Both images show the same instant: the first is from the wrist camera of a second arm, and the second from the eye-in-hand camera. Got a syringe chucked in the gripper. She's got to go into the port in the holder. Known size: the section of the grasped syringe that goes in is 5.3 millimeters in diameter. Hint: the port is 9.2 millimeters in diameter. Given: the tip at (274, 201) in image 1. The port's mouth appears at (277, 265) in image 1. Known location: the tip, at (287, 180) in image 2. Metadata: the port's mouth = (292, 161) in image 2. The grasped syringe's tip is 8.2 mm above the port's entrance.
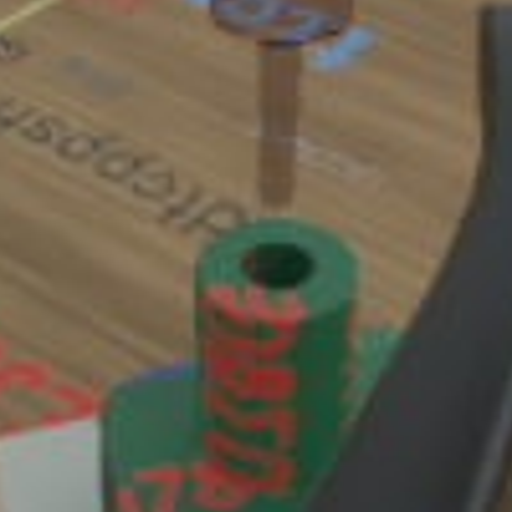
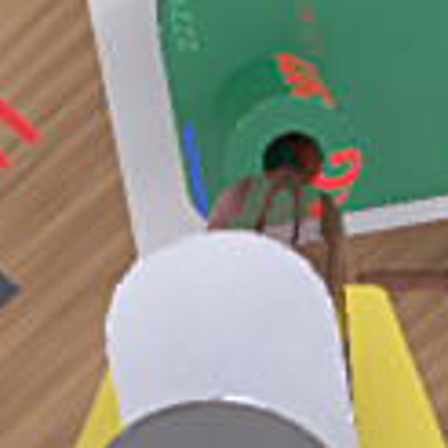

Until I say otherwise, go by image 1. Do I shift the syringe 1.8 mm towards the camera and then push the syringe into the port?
No. Swing the syringe's tail end 10° towards the camera, pivoting on its tip. Then make that move, and push it straight in.
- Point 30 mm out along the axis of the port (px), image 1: (280, 55)
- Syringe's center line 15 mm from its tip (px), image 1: (278, 86)
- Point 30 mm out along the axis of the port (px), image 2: (323, 239)
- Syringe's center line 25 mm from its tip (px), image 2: (275, 240)
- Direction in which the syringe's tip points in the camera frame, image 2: [0.07, -0.23, 0.97]
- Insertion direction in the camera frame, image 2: [-0.10, -0.28, 0.96]
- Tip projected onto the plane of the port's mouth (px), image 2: (280, 162)
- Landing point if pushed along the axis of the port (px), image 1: (274, 256)
